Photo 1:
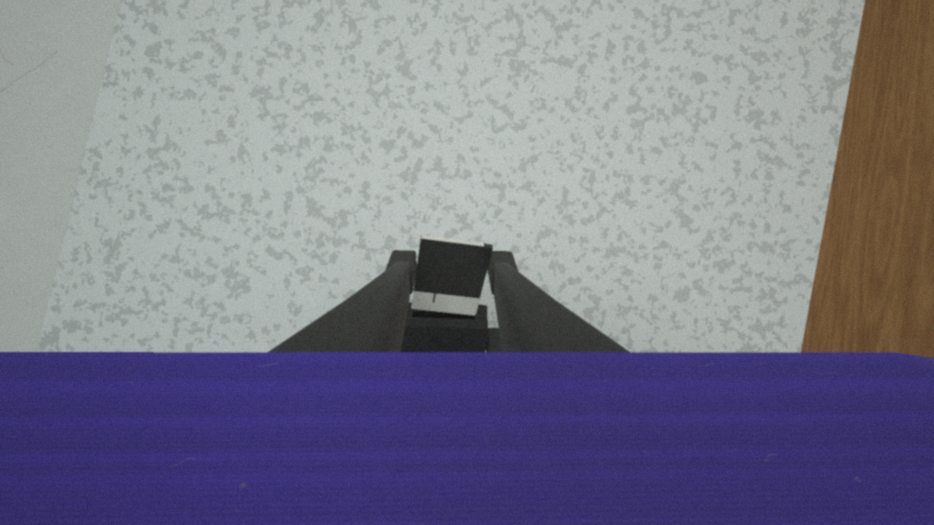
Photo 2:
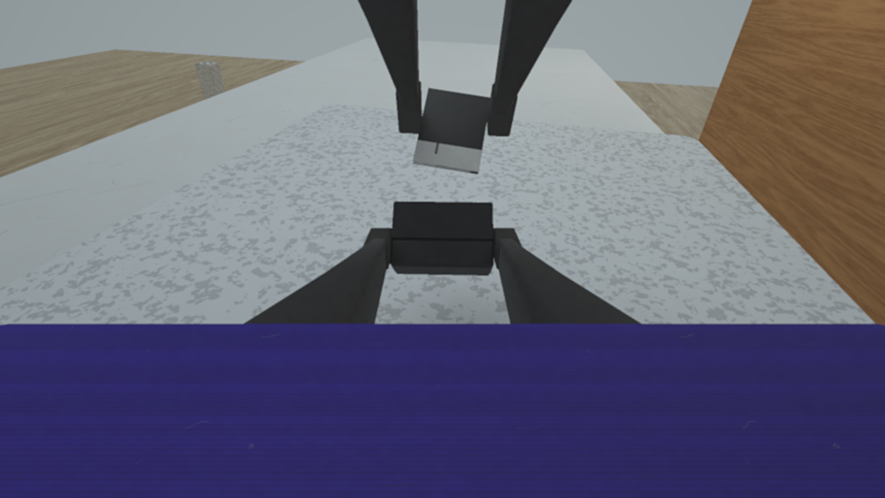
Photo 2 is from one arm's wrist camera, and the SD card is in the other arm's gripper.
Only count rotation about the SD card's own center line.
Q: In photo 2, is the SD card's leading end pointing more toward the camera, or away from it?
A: toward
